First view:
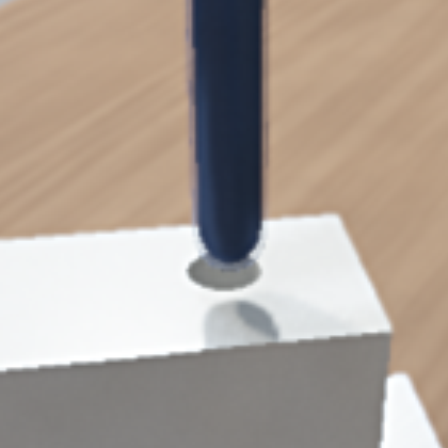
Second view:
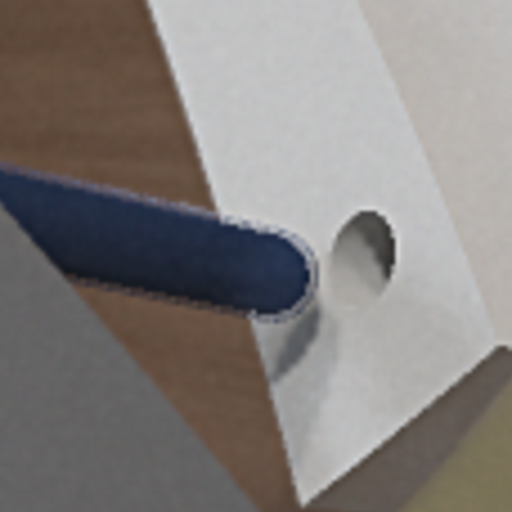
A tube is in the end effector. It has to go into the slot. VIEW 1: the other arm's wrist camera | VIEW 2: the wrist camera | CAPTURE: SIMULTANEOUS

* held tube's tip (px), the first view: [230, 264]
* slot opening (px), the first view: [224, 270]
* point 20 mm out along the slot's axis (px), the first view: [221, 117]
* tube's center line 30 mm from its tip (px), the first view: [227, 13]
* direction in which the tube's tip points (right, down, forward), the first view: [-0.05, 0.78, 0.62]
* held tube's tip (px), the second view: [306, 282]
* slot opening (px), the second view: [361, 260]
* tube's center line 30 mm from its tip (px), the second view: [40, 224]
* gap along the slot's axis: 3 mm
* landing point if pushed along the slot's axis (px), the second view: [332, 288]
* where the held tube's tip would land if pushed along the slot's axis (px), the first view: [230, 290]

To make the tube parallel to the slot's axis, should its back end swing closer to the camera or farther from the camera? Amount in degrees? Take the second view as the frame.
0 deg

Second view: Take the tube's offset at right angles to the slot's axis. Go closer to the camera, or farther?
Closer.

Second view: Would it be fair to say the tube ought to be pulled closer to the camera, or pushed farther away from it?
pulled

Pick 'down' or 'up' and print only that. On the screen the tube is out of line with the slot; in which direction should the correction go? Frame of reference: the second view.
up

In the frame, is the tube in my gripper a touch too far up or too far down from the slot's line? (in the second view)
down
